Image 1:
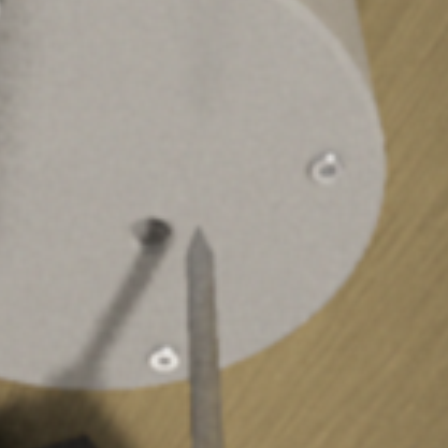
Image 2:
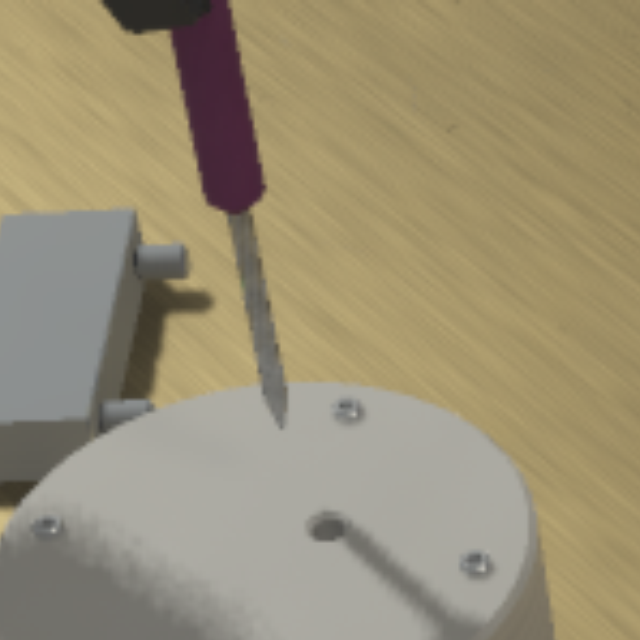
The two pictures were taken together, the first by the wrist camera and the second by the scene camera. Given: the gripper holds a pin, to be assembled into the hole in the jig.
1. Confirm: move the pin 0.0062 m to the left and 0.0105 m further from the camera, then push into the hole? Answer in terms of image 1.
Yes. It's already straight, so go ahead.
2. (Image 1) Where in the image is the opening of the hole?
[151, 236]
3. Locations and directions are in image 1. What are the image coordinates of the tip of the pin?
[198, 226]
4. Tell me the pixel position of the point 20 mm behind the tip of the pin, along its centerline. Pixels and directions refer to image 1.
[203, 344]
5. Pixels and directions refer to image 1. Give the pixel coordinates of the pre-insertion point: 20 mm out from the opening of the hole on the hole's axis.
[150, 344]
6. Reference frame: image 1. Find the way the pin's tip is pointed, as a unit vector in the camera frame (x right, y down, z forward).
[-0.04, -0.73, 0.68]
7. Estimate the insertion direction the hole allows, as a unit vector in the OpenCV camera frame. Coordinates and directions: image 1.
[-0.04, -0.73, 0.68]
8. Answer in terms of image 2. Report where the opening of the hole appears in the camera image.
[328, 526]
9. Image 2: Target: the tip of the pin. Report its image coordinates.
[282, 428]
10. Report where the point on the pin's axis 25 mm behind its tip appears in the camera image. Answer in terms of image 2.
[253, 282]
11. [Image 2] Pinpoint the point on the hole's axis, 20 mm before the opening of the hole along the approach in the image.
[305, 413]
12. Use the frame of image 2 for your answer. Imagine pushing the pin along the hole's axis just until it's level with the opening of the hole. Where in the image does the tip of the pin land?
[293, 482]
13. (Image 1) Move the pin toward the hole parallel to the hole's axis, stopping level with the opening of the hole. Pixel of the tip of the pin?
[196, 177]
